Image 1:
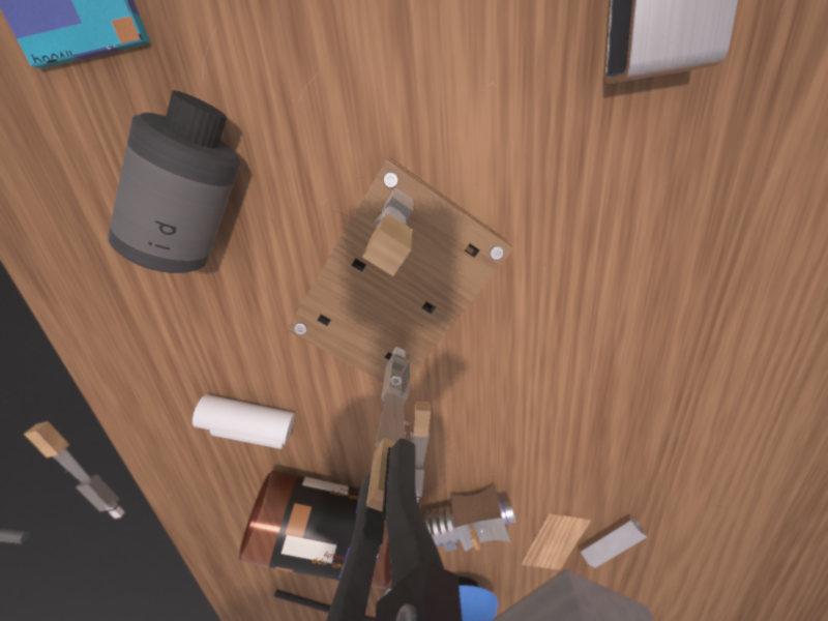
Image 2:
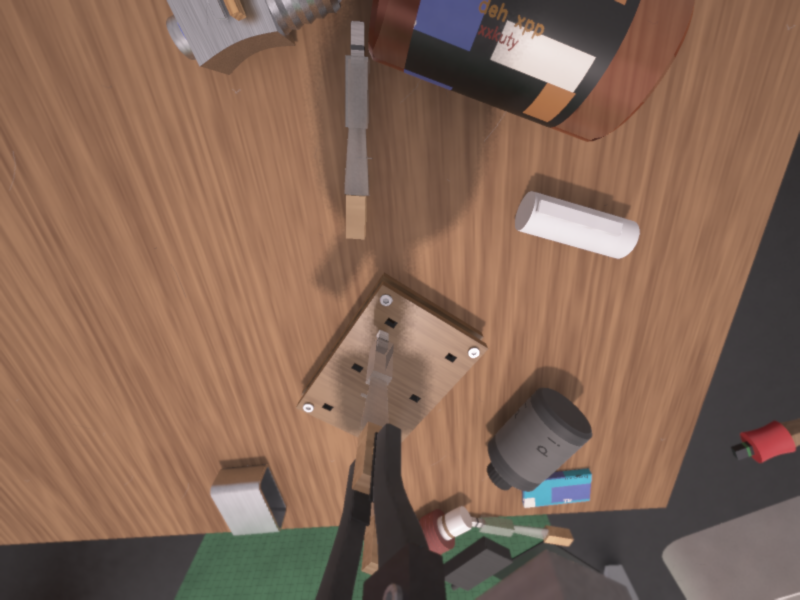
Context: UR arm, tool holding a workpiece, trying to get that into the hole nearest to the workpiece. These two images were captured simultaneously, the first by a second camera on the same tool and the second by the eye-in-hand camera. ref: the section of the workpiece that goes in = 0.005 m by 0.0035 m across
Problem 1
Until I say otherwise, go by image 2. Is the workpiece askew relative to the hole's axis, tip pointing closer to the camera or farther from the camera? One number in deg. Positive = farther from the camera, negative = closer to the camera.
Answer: -1.1
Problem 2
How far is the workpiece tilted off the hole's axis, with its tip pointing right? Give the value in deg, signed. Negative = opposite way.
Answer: -0.4
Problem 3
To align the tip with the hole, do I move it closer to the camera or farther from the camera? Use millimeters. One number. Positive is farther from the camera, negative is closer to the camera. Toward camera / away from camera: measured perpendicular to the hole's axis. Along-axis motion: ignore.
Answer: -5
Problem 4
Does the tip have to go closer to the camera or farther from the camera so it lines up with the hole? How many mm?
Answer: closer, 5 mm
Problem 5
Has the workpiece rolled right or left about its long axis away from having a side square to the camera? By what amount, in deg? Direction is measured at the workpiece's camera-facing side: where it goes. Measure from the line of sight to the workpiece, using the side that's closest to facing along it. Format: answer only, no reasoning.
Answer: right, 22.3°
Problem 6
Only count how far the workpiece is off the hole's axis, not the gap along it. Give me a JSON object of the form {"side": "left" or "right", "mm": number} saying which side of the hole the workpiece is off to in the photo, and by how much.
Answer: {"side": "left", "mm": 4}
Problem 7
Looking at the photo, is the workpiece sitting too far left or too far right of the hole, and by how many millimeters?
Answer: Too far left, 4 mm
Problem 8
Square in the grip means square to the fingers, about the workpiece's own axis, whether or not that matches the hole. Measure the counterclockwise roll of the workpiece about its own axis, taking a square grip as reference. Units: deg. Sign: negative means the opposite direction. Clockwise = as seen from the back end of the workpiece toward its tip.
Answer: 6.2
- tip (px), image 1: (399, 350)
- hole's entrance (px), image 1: (391, 357)
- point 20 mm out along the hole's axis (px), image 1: (388, 381)
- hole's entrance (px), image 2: (391, 323)
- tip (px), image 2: (382, 333)
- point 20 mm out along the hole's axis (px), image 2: (389, 345)
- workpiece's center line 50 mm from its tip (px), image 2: (377, 404)
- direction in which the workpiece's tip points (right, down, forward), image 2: [0.00, -0.45, 0.89]
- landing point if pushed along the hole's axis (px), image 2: (382, 331)
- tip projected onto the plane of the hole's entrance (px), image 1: (399, 348)
